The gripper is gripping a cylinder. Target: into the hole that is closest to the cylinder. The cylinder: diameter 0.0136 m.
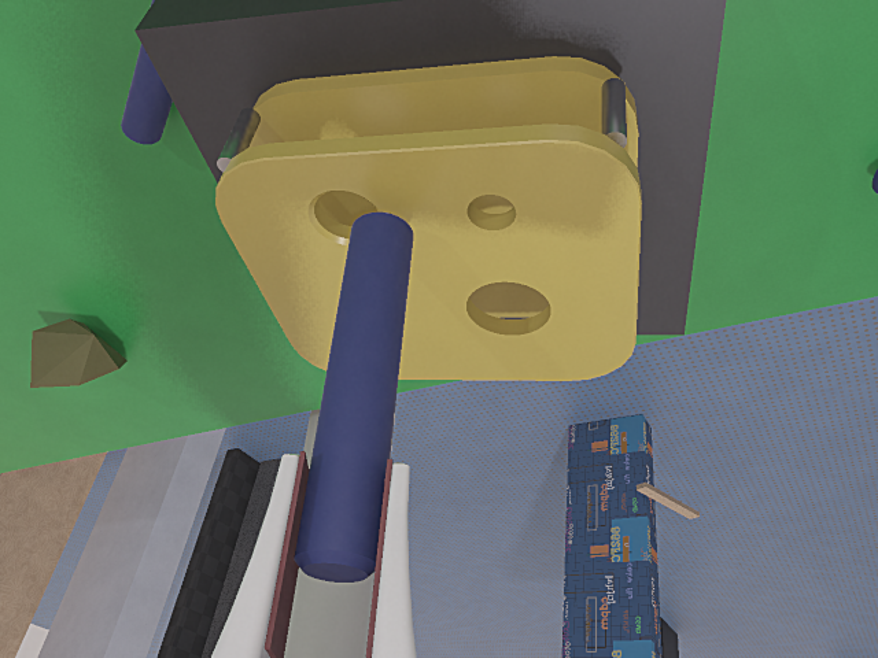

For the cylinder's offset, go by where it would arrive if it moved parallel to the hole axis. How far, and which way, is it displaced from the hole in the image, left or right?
8.5 mm right
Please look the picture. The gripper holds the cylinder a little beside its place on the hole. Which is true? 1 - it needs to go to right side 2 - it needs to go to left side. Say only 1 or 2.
2
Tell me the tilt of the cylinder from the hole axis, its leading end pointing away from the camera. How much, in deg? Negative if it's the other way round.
-1
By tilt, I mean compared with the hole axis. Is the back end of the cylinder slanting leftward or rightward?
It slants rightward.
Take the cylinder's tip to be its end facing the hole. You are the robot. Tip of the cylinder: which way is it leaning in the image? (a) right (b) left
b
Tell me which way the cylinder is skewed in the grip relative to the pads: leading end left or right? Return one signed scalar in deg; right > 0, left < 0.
0
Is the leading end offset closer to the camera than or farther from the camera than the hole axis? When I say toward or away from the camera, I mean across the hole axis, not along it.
Closer
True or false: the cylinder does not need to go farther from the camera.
False
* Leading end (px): (383, 228)
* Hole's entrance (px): (345, 219)
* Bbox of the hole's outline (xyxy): [313, 194, 378, 242]
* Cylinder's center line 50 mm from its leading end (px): (354, 435)
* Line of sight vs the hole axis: 47°
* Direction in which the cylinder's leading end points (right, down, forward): [0.06, -0.82, 0.57]
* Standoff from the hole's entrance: 5.3 mm
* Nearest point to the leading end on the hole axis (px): (341, 236)
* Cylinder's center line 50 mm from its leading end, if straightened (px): (333, 429)
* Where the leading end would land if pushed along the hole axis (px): (387, 211)
